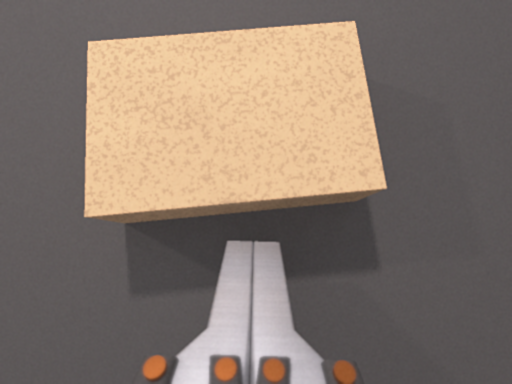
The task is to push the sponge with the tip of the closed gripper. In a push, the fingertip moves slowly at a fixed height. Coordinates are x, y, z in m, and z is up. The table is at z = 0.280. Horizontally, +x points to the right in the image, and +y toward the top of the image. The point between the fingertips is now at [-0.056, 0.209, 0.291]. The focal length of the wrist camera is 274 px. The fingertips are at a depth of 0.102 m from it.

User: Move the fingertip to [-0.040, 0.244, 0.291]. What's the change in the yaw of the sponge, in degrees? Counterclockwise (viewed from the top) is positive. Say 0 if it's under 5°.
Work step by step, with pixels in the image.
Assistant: The push goes from [252, 265] to [294, 173].
In the image, it goes mostly up.
The center of mass is at [232, 128].
The push's line passes right of the center of mass.
Pushing up, right of the center of mass, turns it counterclockwise.
Answer: 19

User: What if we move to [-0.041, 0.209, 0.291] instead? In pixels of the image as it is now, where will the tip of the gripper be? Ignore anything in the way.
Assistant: [293, 264]
